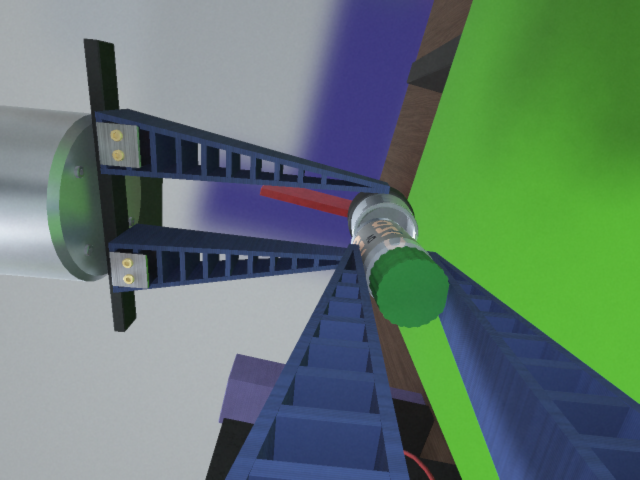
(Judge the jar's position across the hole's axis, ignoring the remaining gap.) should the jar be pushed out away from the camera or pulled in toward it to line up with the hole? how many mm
pushed out away from the camera, 1.8 mm

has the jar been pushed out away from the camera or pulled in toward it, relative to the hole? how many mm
pulled in toward the camera, 1.8 mm

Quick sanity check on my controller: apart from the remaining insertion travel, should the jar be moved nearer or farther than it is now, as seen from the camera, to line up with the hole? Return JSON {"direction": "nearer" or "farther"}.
{"direction": "farther"}

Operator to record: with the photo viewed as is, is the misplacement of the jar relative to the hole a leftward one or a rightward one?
Leftward

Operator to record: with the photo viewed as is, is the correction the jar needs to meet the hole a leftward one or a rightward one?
Rightward

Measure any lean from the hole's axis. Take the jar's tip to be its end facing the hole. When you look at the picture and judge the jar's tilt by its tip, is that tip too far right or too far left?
The tip is too far left.

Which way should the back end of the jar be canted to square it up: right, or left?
It should be canted left.

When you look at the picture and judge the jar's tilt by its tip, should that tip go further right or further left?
The tip should go further right.
